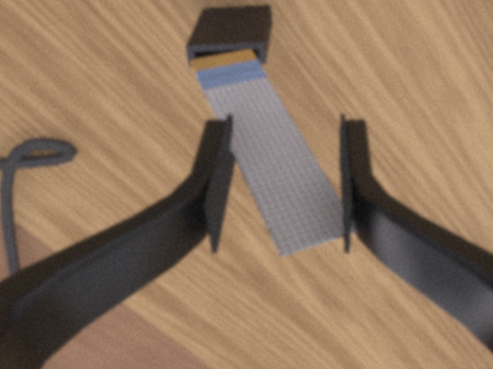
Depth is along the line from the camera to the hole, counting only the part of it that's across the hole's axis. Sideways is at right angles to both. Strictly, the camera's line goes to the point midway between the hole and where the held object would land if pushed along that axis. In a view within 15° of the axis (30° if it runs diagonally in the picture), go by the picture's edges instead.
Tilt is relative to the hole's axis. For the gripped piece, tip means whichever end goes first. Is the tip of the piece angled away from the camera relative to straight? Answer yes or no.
no
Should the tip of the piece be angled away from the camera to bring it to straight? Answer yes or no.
yes
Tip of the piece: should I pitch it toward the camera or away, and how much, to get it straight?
Away, 2°
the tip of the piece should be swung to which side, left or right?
right
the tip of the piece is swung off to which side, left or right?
left
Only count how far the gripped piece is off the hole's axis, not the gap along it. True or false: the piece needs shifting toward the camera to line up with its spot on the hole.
False
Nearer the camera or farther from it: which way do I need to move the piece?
Farther from it.
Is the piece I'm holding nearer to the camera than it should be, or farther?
It's nearer than it should be.
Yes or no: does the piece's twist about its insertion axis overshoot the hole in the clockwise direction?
Yes
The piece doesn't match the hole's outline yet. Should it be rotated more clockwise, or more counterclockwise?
It should be rotated more counterclockwise.
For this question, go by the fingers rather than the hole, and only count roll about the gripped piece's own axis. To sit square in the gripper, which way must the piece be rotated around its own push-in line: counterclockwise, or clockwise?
It must be rotated counterclockwise, by 5 degrees.
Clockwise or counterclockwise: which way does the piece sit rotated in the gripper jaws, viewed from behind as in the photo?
Clockwise
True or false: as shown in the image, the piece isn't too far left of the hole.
False
